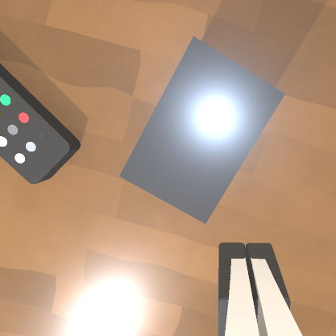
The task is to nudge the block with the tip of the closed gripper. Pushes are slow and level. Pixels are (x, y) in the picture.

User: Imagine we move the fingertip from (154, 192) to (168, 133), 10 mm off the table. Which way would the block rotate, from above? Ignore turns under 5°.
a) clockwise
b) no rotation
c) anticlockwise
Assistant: a
